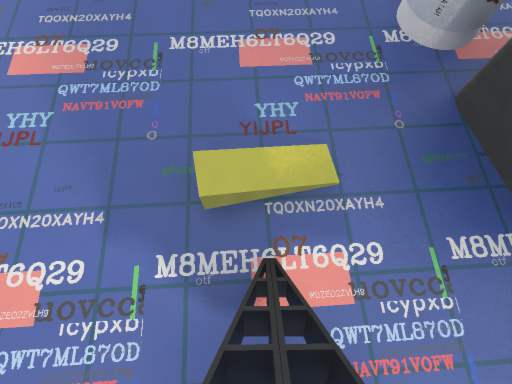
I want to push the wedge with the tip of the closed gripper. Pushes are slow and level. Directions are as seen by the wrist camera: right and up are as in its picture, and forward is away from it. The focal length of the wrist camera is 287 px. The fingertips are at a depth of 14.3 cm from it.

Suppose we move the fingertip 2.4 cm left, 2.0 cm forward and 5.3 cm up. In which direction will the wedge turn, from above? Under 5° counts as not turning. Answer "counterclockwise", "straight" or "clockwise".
clockwise

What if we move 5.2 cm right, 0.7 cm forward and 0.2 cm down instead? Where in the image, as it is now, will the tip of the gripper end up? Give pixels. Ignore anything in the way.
(367, 262)

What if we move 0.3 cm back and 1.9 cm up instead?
(269, 225)

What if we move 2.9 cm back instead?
(272, 280)
